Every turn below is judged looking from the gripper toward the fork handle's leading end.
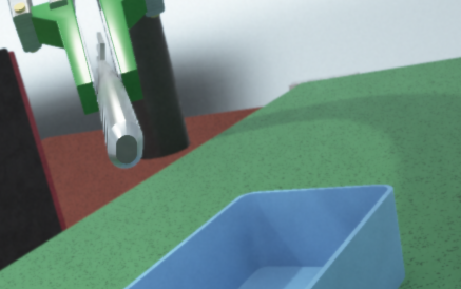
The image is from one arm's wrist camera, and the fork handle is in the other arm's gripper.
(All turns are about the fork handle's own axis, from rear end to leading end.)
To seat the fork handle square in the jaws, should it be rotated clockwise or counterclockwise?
Clockwise
